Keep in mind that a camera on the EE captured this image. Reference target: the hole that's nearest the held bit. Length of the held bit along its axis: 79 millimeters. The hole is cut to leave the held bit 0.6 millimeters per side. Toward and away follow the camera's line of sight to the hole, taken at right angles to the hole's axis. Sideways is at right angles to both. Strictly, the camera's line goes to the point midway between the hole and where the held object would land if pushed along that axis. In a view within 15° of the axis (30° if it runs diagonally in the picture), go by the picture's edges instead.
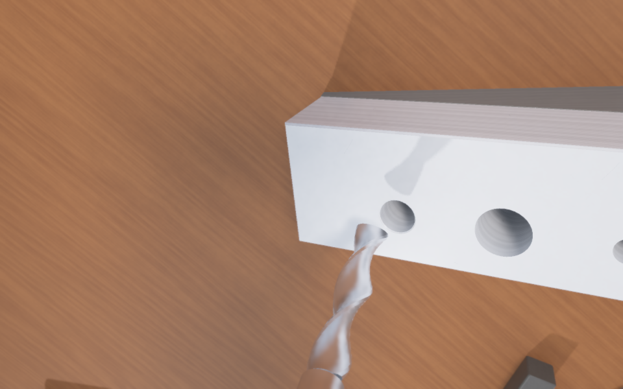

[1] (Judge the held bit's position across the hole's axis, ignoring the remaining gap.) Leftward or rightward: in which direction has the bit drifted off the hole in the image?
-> Leftward
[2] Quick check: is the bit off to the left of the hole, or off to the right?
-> It's off to the left.
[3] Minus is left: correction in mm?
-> 2.7 mm
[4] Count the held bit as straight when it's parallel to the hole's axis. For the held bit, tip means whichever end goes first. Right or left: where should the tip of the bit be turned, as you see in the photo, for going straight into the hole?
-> right
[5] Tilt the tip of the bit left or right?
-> Right
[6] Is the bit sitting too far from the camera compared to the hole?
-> Yes
